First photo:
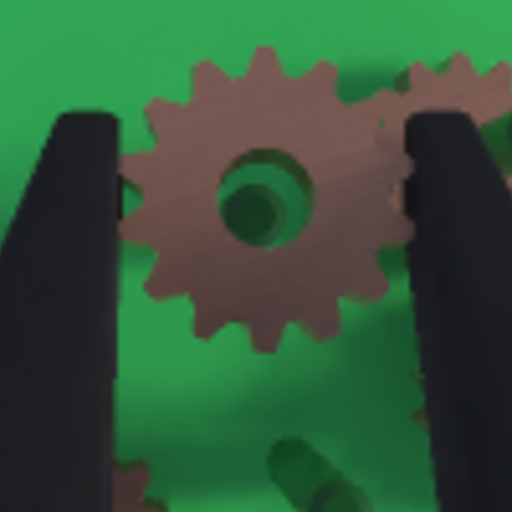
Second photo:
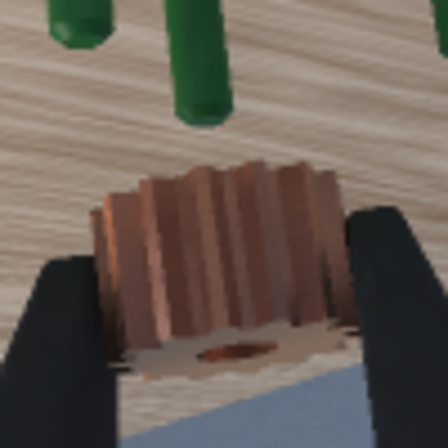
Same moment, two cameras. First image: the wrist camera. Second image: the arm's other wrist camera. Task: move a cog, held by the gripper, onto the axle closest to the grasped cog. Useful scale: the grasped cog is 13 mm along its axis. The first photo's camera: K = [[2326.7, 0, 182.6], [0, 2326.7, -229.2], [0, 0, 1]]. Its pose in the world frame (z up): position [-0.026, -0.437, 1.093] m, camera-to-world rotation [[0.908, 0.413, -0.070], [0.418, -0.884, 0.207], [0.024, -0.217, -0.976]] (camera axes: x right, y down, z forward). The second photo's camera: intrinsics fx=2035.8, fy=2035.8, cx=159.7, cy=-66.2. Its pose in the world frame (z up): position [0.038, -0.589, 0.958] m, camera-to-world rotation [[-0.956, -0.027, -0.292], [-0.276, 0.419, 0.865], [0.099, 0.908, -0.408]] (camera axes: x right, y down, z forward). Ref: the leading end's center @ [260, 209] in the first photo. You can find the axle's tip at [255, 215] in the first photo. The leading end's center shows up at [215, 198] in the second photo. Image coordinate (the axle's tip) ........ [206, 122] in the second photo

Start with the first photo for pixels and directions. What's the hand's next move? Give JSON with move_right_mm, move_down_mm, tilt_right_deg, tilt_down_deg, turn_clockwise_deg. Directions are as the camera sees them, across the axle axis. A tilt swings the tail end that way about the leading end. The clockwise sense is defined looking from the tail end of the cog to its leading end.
{"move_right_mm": 0.0, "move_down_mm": 0.3, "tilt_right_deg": 1, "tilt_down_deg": 2, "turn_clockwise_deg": 0}
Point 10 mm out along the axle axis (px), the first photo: [262, 211]
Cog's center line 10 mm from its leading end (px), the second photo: [231, 311]
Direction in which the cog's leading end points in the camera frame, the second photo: [-0.13, -0.92, 0.38]
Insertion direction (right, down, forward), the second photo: [-0.10, -0.91, 0.41]
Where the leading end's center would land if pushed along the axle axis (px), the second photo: [206, 123]
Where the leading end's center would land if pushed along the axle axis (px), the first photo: [255, 212]
